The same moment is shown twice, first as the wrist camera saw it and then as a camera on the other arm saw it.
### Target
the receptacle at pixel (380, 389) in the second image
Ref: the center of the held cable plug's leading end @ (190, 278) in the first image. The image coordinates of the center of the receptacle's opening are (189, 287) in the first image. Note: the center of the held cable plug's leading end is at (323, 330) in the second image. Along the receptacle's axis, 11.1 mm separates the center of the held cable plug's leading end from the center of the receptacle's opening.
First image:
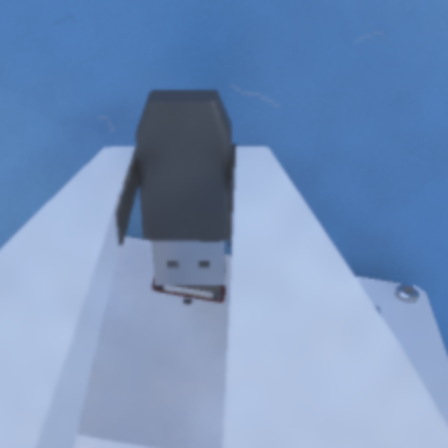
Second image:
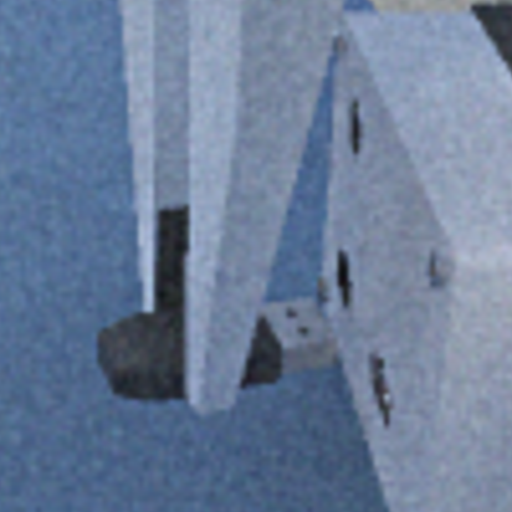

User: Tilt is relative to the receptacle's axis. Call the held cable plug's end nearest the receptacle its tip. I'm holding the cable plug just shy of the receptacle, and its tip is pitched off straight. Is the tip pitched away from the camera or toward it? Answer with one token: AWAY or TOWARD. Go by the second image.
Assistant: AWAY

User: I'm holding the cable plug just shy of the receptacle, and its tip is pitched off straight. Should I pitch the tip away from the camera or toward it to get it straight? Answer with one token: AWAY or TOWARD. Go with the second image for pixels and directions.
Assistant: TOWARD

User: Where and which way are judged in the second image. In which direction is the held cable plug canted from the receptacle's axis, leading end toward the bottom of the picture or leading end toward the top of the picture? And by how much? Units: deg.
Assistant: up, 5 degrees

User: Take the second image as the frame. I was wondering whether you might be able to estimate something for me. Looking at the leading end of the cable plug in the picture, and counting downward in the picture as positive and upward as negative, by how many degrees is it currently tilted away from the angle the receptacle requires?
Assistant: -5°

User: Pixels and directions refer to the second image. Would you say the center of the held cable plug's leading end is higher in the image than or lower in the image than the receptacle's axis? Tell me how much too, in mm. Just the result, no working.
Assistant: higher, 11.0 mm

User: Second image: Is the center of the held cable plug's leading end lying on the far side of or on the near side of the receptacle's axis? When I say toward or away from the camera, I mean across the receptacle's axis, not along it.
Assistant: near side

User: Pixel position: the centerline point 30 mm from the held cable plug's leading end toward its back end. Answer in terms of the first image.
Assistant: (184, 133)

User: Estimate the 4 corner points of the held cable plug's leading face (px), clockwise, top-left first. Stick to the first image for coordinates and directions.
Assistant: (157, 270), (225, 270), (224, 286), (154, 285)

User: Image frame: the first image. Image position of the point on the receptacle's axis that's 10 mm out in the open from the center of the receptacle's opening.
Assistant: (196, 247)

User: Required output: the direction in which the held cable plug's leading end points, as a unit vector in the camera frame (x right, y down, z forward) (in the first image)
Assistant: [0.00, 0.89, 0.46]

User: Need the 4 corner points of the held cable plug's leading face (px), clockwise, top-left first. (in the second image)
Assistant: (311, 297), (339, 339), (336, 364), (308, 322)

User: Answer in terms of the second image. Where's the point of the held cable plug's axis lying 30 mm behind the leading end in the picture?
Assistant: (150, 356)

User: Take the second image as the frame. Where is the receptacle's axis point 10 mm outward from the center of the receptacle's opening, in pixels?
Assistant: (325, 393)

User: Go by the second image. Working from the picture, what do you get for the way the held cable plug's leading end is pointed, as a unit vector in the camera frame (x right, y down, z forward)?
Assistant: [0.86, -0.12, 0.50]

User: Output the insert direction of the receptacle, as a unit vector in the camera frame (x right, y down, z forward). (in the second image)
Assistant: [0.94, -0.05, 0.33]

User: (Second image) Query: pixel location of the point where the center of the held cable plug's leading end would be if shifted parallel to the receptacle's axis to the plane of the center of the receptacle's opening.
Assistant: (387, 326)

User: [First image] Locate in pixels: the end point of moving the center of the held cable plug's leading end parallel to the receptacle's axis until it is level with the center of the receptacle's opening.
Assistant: (181, 325)
